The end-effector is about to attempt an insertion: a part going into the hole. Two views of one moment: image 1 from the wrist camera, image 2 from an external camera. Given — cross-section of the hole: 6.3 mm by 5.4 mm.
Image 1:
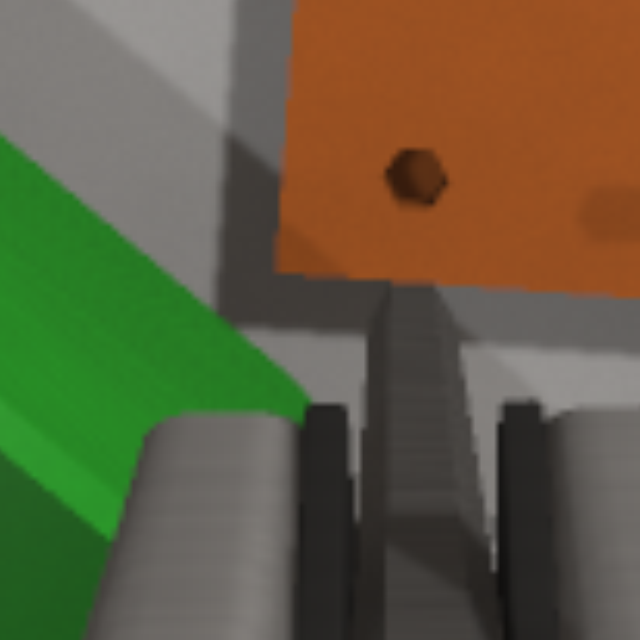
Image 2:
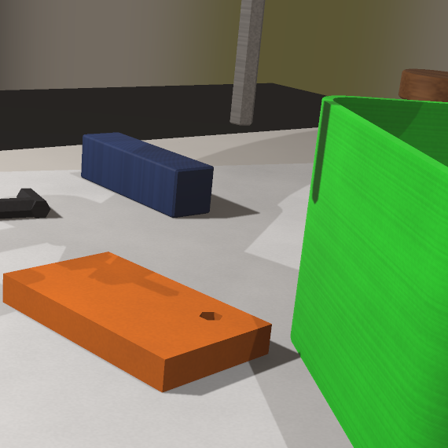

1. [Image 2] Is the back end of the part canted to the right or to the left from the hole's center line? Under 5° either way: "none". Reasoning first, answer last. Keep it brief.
Tip at x=241, y=123
20 mm back along its center line: x=249, y=37
If it were straight, that would be at x=250, y=37
The difference has a component of 0.3 px to the left
At about 4.34 px/mm, that's 0.3 / 4.34 = 0.1 mm
Its back end leans asin(0.1 / 20) = 0° that way
Answer: none
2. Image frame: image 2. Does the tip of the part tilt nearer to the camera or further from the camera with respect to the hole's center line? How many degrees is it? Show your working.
If it were straight, the part would be seen about 80° from end-on
It's seen about 80° from end-on
Its back end leans 80 - 80 = 0°
Answer: 0°
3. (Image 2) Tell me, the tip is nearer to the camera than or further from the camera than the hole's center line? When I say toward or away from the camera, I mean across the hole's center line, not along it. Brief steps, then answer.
Tip at x=241, y=123, hole at x=210, y=316
Gap along the axis ≈ 49.0 mm
Pushed straight in, it lands at x=221, y=313
Its miss has a component of 3.9 px further from the camera
Scale that way ≈ 1.47 px/mm
Offset = 3.9 / 1.47 = 2.7 mm
Answer: Further
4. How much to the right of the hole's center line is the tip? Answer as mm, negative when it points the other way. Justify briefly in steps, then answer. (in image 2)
Tip at x=241, y=123, hole at x=210, y=316
Gap along the axis ≈ 49.0 mm
Pushed straight in, it lands at x=221, y=313
Its miss has a component of 10.1 px to the right
Scale that way ≈ 3.91 px/mm
Offset = 10.1 / 3.91 = 2.6 mm
Answer: 2.6
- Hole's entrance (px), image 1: x=415, y=178
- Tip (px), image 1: x=412, y=319
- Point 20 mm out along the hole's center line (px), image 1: x=416, y=208
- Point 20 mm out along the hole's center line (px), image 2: x=218, y=241
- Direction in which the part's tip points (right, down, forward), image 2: [-0.08, 0.94, 0.34]
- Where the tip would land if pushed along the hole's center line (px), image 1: x=411, y=218
